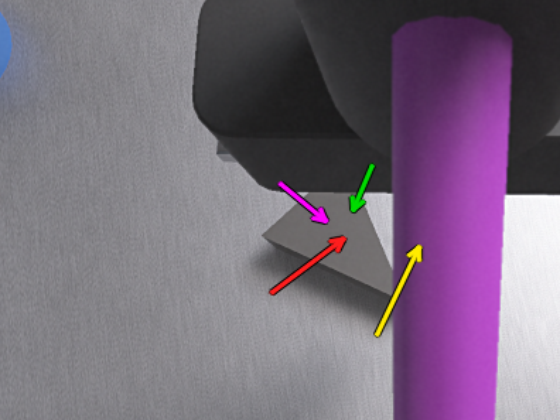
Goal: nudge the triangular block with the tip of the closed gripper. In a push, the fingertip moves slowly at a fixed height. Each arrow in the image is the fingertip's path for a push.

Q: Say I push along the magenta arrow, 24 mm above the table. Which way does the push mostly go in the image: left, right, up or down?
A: right

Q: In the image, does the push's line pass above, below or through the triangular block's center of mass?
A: Through it

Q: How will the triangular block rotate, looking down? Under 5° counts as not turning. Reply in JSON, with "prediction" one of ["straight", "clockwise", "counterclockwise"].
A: {"prediction": "straight"}
